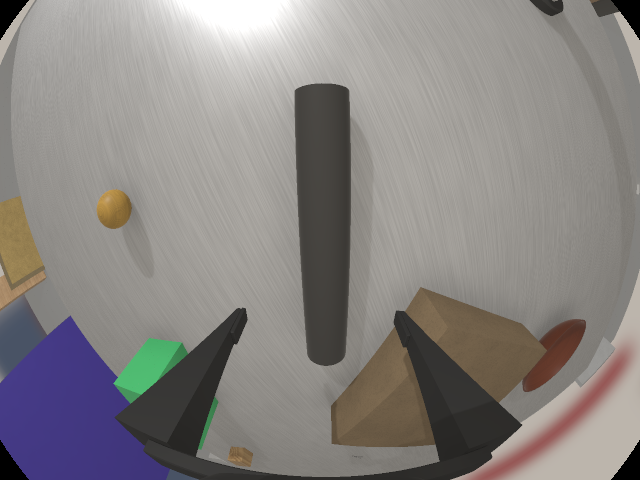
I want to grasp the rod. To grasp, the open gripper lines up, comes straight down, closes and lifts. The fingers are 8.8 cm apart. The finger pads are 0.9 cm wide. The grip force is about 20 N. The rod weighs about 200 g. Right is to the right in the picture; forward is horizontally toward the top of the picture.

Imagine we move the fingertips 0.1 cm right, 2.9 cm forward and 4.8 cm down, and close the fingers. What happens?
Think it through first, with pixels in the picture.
Open fingertips: [262, 241] and [383, 243]
Their height above the table: 2.1 cm
Way in: clear.
The fingers overlap it by 1.6 cm from their tips.
Width at the pads: 3.6 cm
Once gripped, the pads press on it about 10° from head-on.
Weight: about 200 g
Center of mass: [325, 244], 0.3 cm horizontally from the middle of where it's gripped
The pads can hold that.
Answer: It's held firmly, and lifts cleanly.

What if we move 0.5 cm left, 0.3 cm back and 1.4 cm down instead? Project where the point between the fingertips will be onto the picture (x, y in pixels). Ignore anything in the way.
[312, 308]

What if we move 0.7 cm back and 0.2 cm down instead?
[320, 323]

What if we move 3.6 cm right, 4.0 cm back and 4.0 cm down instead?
[365, 325]

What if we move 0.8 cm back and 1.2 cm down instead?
[320, 315]

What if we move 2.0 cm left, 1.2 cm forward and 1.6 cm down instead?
[288, 285]

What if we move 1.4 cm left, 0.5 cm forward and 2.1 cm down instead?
[299, 291]

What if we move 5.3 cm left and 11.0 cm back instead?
[260, 407]

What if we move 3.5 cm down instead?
[321, 287]
